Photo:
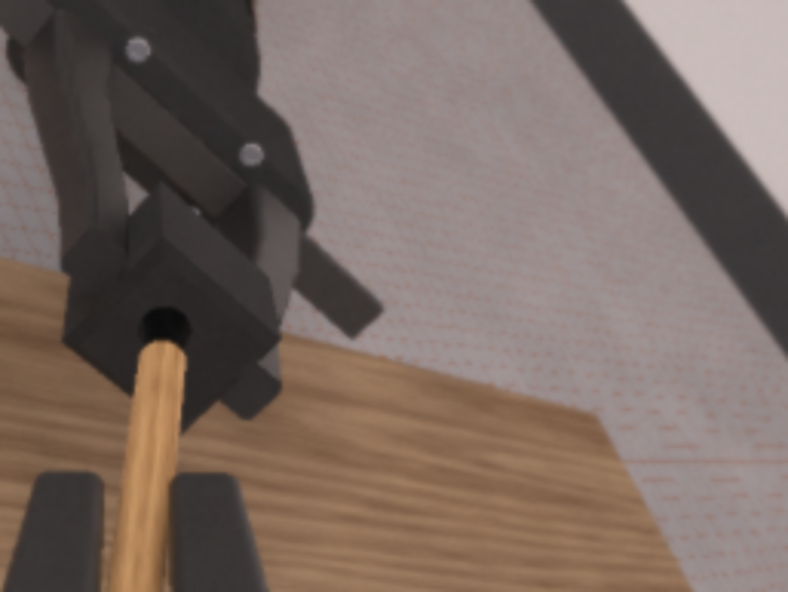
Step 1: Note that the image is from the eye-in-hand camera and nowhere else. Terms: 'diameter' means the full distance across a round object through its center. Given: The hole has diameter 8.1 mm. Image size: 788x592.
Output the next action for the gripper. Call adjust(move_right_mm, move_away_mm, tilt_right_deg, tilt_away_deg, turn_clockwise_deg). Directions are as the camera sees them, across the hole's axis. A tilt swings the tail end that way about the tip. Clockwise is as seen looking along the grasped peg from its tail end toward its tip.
adjust(0.3, 8.9, 5, -8, 0)
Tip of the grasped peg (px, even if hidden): (162, 357)
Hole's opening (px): (164, 330)
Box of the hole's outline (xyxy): [137, 306, 191, 354]
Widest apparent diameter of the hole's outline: 53 px
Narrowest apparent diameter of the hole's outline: 49 px
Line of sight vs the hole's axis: 25 degrees
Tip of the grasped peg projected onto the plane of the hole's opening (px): (160, 276)
